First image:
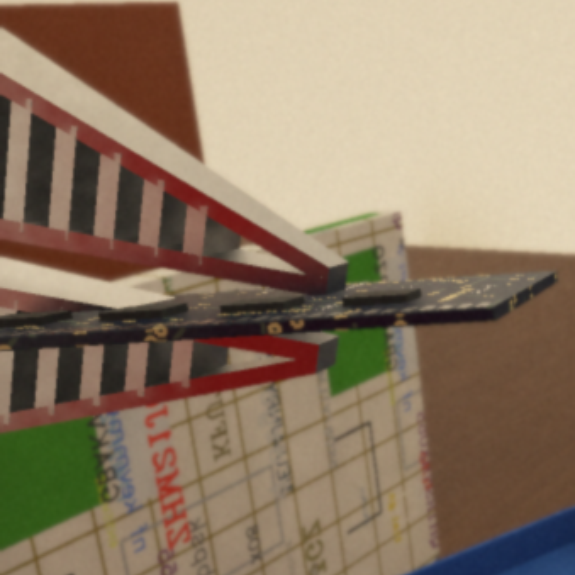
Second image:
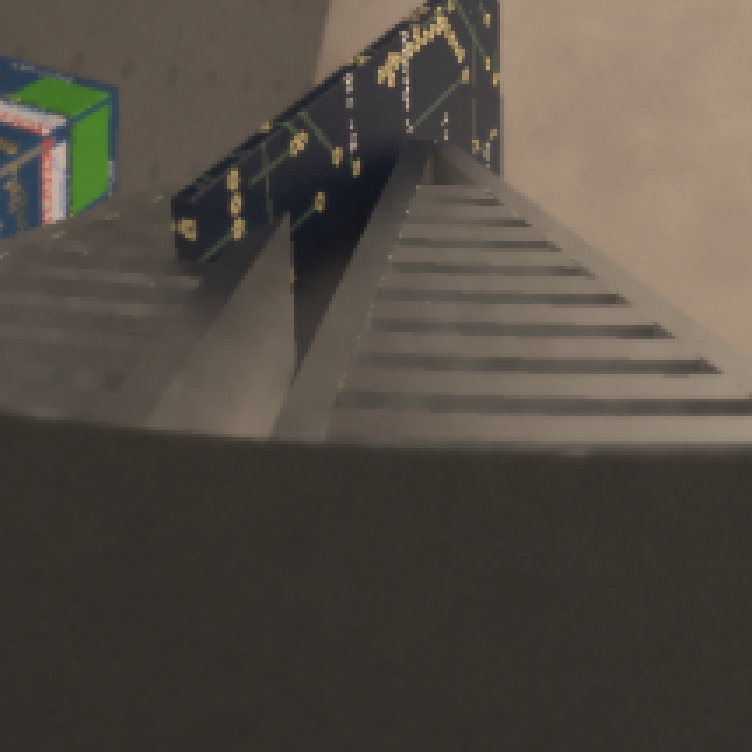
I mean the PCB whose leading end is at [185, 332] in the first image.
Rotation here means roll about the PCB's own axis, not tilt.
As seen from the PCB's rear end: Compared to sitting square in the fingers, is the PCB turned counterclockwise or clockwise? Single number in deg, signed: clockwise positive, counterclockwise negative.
+15
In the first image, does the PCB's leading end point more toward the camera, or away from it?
Toward
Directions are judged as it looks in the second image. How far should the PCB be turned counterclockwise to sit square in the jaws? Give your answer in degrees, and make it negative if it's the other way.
+15
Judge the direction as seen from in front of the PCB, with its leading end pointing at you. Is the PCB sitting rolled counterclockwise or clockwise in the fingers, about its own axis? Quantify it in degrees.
15° counterclockwise
